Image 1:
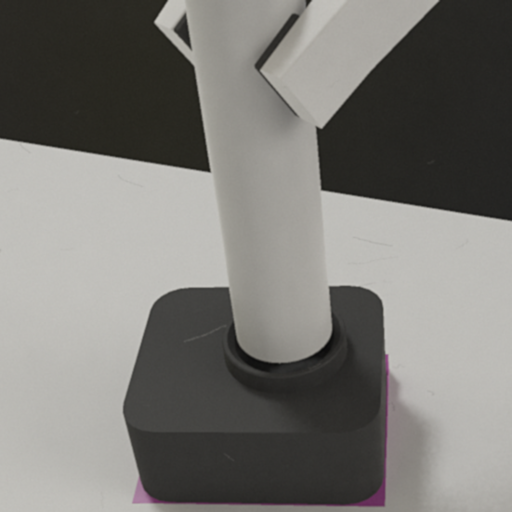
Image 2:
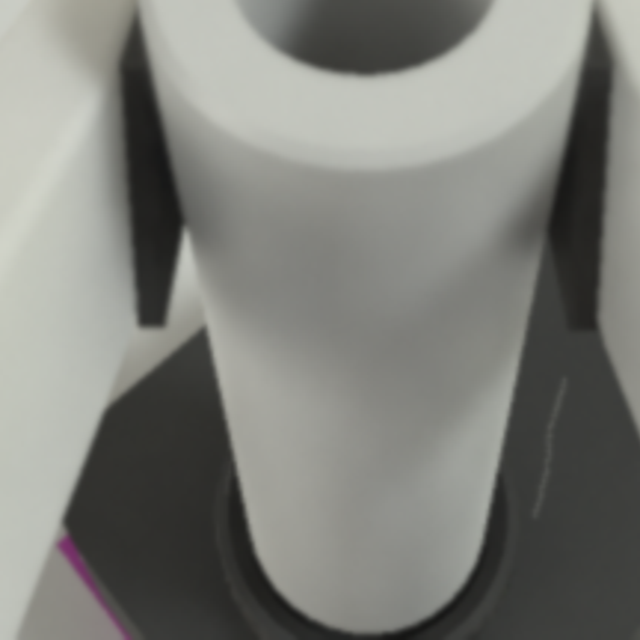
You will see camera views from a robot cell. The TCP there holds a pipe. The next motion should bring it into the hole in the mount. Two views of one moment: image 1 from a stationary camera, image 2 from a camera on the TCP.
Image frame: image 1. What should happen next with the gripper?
It's lined up and straight, so slide it straight in.
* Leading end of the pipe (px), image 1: (284, 329)
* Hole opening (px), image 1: (283, 333)
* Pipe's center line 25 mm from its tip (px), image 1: (276, 262)
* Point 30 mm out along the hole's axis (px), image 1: (274, 253)
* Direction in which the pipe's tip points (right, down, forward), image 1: [0.09, 0.78, 0.62]
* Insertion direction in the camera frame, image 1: [0.09, 0.78, 0.62]
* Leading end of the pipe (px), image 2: (366, 506)
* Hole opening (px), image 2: (367, 507)
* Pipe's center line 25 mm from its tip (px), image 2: (366, 435)
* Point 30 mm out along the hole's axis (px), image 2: (367, 421)
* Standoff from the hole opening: 1 mm
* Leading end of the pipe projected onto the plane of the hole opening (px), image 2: (366, 509)
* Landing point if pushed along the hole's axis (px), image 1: (284, 333)
